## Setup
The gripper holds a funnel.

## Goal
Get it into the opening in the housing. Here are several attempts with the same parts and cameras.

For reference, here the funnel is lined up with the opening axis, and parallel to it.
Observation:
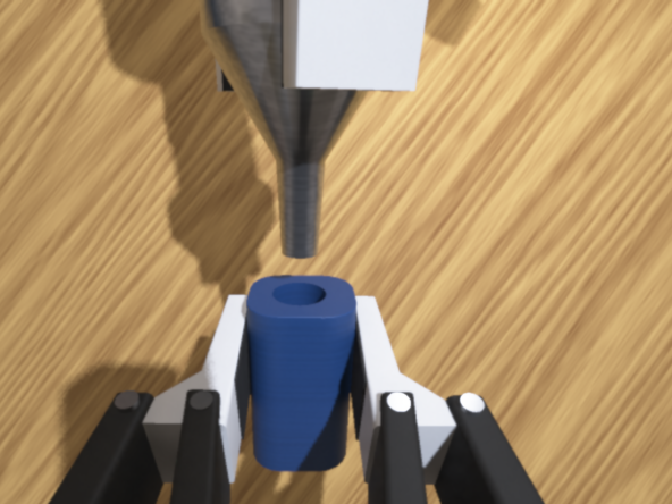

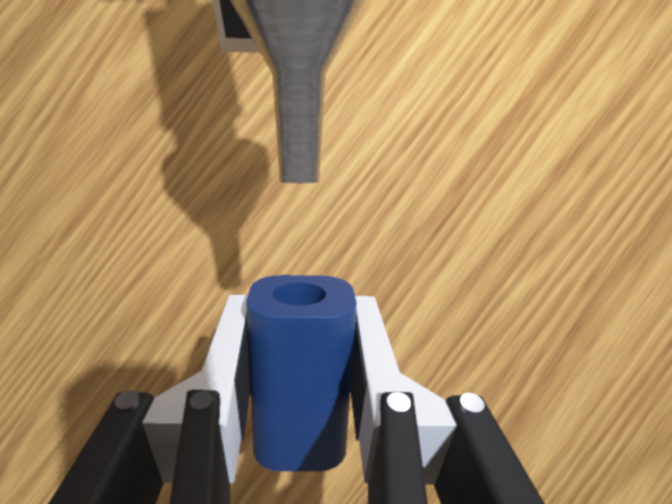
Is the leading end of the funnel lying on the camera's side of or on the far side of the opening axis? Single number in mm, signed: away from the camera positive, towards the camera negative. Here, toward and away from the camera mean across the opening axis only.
-2

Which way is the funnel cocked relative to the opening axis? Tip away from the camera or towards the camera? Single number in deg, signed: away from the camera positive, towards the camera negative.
-5
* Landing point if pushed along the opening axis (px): (298, 296)
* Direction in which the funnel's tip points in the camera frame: [0.00, 0.95, 0.30]
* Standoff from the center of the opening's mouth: 30 mm

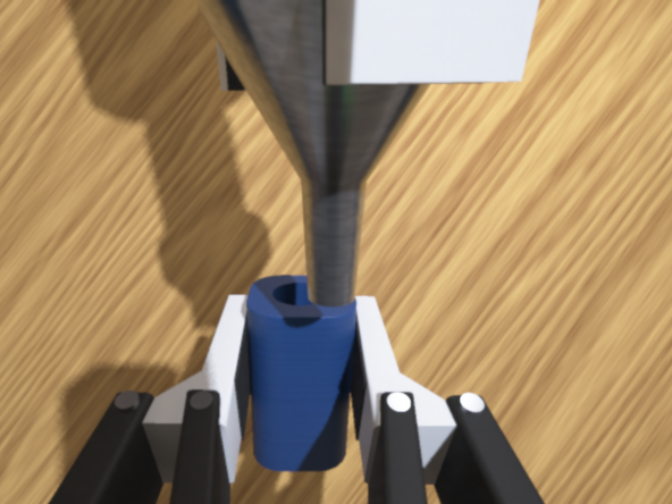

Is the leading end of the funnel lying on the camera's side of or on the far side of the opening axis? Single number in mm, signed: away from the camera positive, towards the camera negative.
-26

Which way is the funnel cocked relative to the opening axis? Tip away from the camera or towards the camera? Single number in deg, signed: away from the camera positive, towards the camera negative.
+1
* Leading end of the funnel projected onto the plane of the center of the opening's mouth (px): (329, 346)
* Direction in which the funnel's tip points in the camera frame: [0.00, 0.92, 0.40]
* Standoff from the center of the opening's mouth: 12 mm

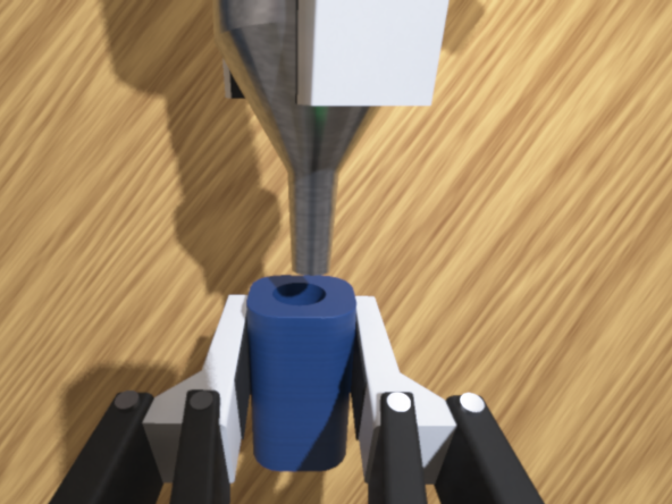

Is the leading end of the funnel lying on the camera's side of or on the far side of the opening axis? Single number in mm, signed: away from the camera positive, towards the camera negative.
-7

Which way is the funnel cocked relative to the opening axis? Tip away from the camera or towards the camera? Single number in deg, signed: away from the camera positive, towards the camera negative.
-5
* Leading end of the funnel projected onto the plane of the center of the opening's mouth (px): (310, 305)
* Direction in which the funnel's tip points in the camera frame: [-0.02, 0.95, 0.31]
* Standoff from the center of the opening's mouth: 10 mm
